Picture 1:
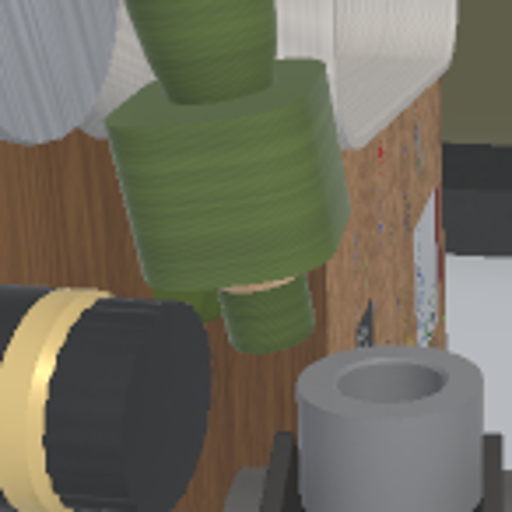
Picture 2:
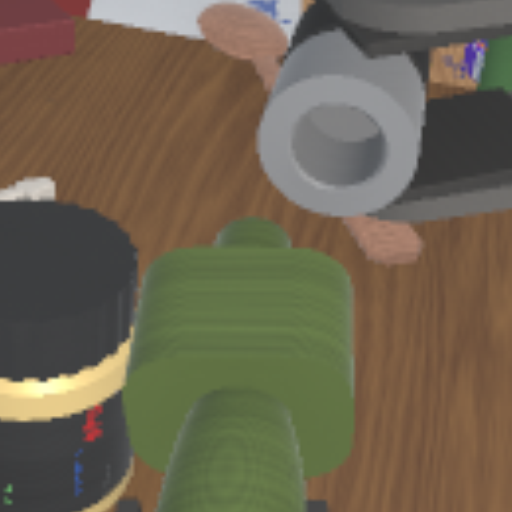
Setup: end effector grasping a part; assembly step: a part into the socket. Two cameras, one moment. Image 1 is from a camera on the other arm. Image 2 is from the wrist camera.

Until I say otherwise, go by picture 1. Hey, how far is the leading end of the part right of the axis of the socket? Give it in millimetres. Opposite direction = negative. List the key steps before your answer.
Leading end at [273, 333], socket at [390, 378]
Gap along the axis ≈ 1.0 mm
Pushed straight in, it lands at [273, 341]
Its miss has a component of 115.9 px left
Scale that way ≈ 9.34 px/mm
Offset = 115.9 / 9.34 = 12.4 mm
Answer: -12.4

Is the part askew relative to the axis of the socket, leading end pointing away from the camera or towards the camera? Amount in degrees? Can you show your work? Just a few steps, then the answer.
If it were straight, the part would be seen about 70° from end-on
It's seen about 65° from end-on
Its back end leans 70 - 65 = 5° towards the camera, so its leading end points away from the camera
Answer: away, 5°

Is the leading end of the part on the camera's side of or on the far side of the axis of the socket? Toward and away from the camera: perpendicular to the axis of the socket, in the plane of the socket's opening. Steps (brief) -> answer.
Picture 1: leading end at [273, 333], socket at [390, 378]
Picture 2: leading end at [253, 245], socket at [337, 148]
Let g be the gap along the axis, d the offset away from picture 1's camera, and s the offset to the right in picture 1
s ≈ -12.4 mm
In picture 1 it looks 5.4 mm out along the axis: 0.92 g + 0.39 d + 0.02 s = 5.4
In picture 2 it looks -7.3 mm across the axis (right is positive): -0.94 d - 0.35 s = -7.3
Solving: g = 0.9 mm, d = 12.4 mm
Answer: far side

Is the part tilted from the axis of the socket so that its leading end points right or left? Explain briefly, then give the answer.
Leading end at [273, 333]
30 mm back along its center line: [218, 75]
If it were straight, that would be at [261, 67]
The difference has a component of 41.7 px left
At about 9.81 px/mm, that's 41.7 / 9.81 = 4.3 mm
Its back end leans asin(4.3 / 30) = 8° that way, so its leading end points right
Answer: right

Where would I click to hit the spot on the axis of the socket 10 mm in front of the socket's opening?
[389, 286]

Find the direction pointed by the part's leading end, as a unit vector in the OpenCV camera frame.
[0.11, 0.93, 0.36]

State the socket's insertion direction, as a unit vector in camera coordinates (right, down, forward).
[-0.01, 0.97, 0.24]

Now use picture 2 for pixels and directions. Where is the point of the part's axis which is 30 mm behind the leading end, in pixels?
[238, 432]

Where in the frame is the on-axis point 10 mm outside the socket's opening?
[326, 193]

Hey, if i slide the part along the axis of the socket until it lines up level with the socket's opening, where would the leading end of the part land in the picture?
[255, 240]

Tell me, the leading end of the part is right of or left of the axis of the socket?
left

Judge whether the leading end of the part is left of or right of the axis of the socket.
left

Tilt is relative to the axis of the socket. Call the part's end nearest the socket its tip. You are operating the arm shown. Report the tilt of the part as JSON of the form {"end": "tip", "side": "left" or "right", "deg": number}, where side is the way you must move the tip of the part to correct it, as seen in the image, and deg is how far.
{"end": "tip", "side": "right", "deg": 9}

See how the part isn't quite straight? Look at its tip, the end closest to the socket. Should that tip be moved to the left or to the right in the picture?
Right
